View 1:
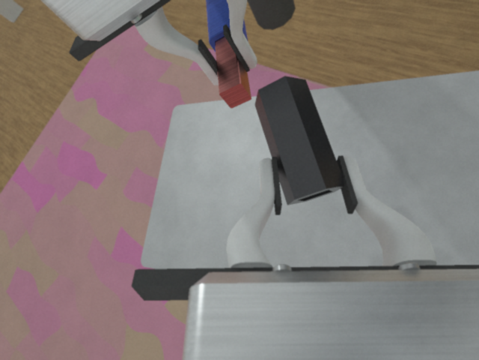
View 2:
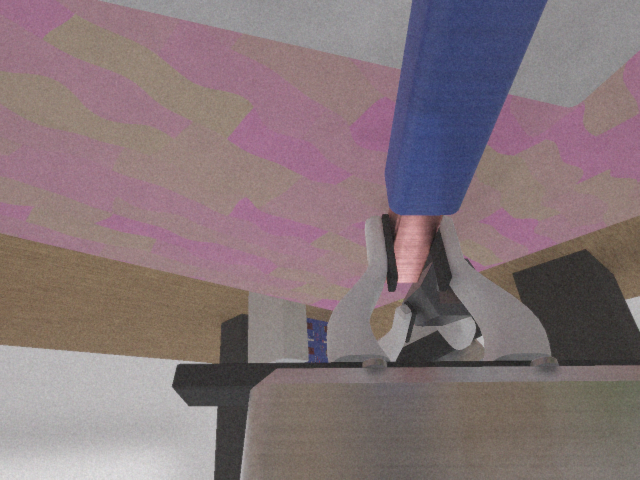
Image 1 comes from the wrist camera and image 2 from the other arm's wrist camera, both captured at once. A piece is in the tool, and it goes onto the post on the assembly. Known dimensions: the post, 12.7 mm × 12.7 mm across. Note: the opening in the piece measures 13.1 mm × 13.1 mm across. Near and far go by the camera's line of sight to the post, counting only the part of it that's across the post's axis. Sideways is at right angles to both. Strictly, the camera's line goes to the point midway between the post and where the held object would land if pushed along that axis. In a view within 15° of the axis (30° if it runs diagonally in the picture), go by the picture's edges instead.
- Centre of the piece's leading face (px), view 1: [279, 92]
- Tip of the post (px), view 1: [235, 96]
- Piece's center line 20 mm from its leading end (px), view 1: [292, 131]
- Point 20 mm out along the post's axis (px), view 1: [239, 127]
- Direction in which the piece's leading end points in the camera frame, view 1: [-0.27, -0.93, 0.23]
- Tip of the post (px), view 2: [398, 267]
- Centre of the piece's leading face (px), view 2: [453, 286]
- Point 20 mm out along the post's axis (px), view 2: [391, 293]
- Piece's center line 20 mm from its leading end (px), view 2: [441, 294]
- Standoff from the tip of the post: 11.4 mm
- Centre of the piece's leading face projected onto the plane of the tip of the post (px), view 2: [462, 271]
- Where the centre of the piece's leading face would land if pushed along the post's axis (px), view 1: [275, 74]
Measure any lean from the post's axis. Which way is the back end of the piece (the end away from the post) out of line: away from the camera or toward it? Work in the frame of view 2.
Away from the camera
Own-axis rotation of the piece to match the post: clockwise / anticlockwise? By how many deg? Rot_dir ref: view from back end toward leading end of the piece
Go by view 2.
1° clockwise
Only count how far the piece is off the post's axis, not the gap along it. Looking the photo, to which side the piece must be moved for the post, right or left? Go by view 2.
Left
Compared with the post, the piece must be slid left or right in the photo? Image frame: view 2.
Left
